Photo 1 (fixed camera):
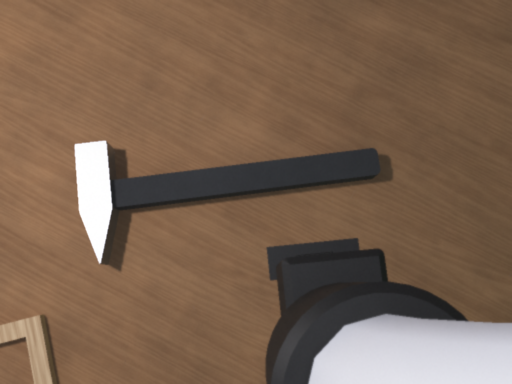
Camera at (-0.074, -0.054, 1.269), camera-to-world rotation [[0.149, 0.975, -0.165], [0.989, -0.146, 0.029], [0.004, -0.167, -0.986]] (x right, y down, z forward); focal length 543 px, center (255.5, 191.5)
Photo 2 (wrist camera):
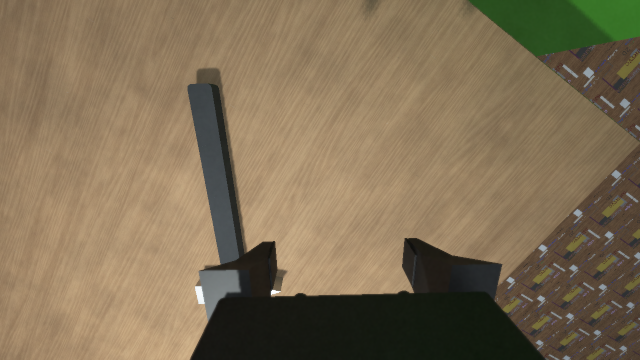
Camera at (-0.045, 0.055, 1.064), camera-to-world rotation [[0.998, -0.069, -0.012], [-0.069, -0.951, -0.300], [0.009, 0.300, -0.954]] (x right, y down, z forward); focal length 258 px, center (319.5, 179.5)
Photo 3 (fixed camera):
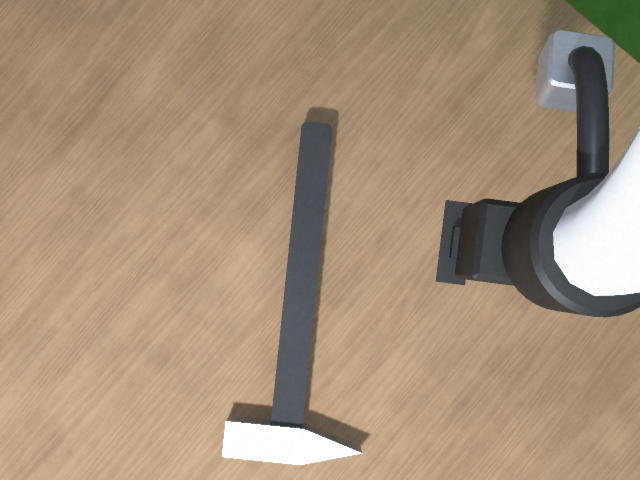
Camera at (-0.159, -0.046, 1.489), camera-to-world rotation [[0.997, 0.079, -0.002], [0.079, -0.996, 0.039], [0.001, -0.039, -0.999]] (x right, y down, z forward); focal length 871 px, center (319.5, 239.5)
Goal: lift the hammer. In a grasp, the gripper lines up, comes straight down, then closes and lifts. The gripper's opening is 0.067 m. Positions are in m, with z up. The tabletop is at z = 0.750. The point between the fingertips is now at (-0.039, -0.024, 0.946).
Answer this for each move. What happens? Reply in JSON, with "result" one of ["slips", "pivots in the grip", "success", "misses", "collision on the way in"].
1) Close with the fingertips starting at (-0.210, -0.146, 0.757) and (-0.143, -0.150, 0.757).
{"result": "success"}
